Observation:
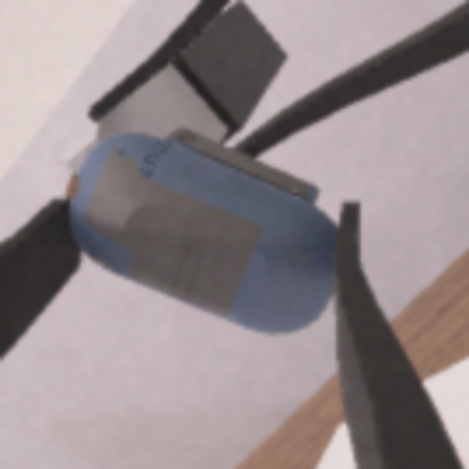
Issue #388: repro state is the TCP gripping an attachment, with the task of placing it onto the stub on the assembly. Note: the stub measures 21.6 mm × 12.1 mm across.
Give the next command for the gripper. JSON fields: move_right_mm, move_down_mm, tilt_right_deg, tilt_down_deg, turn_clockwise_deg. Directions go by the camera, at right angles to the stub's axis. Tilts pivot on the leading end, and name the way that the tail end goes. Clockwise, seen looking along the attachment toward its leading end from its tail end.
{"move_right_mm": -23.0, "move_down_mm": -3.0, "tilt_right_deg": 1, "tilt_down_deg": 3, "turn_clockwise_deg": 28}
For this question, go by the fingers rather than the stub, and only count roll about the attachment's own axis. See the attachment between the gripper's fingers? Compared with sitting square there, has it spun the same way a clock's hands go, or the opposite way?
It has spun the same way as a clock's hands, by 24°.
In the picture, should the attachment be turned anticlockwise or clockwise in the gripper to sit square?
anticlockwise
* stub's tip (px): (113, 185)
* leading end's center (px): (232, 202)
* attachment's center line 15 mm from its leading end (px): (214, 228)
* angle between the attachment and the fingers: 3 deg
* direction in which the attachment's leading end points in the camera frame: [0.04, -0.36, 0.93]
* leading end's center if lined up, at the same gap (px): (111, 186)
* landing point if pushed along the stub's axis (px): (233, 200)
